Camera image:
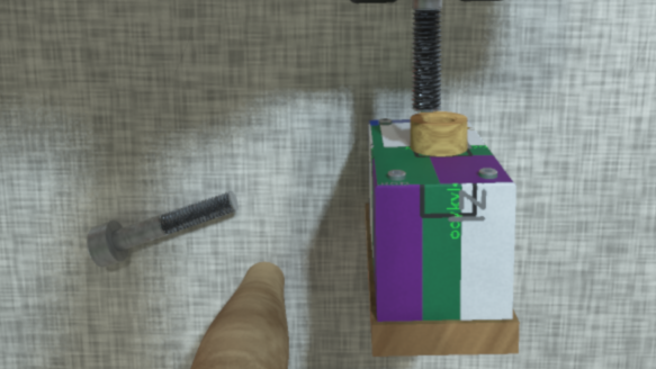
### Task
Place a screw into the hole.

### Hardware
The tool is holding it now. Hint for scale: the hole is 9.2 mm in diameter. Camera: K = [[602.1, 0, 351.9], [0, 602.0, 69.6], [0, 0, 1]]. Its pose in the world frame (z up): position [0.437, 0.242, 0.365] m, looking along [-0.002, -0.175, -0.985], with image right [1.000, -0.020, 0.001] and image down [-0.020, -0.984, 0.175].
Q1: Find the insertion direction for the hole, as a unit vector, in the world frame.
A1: [0.00, -1.00, 0.00]

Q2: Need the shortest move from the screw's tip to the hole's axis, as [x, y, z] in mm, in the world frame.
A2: [4.7, 0.0, -10.1]

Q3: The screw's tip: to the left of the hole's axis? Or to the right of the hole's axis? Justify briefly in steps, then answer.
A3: Tip at (426, 109), hole at (438, 118)
Gap along the axis ≈ 5.2 mm
Pushed straight in, it lands at (426, 127)
Its miss has a component of 12.0 px to the left
Scale that way ≈ 3.65 px/mm
Offset = 12.0 / 3.65 = 3.3 mm
Final answer: Left

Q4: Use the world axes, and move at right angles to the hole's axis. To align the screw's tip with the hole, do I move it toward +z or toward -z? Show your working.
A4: Move to the right ≈ 3.3 mm, along [0.99, 0.00, 0.13]
Move further from the camera ≈ 10.6 mm, along [0.13, 0.00, -0.99]
z: 3.3 × 0.13 + 10.6 × -0.99 = -10.1 mm
Final answer: -z

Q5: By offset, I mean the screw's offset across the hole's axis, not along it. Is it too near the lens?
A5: Yes

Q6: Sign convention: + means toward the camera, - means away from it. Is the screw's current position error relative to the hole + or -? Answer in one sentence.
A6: The error is +.

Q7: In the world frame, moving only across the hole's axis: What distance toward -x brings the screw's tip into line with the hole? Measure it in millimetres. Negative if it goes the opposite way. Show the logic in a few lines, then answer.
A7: Move to the right ≈ 3.3 mm, along [0.99, 0.00, 0.13]
Move further from the camera ≈ 10.6 mm, along [0.13, 0.00, -0.99]
x: 3.3 × 0.99 + 10.6 × 0.13 = 4.6 mm
Final answer: -4.6

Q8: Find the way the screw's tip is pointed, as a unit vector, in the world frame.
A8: [0.00, -1.00, 0.00]

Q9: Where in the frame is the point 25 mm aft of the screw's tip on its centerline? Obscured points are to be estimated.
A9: (426, 15)

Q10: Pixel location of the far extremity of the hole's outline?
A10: (438, 114)

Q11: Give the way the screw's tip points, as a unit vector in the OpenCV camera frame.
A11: [0.02, 0.98, 0.17]

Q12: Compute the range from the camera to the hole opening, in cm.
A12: 17.4 cm

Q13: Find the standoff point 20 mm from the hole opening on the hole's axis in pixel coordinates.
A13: (439, 48)

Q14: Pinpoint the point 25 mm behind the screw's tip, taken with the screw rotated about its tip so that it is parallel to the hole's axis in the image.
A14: (426, 15)
